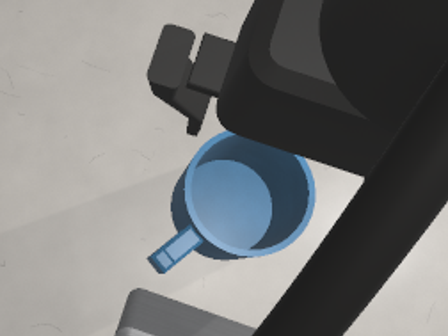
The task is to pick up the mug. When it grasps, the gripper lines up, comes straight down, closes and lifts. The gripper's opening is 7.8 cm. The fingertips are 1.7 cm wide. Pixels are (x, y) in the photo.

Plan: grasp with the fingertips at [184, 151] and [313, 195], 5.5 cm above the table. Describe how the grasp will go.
It's held firmly, and lifts cleanly.
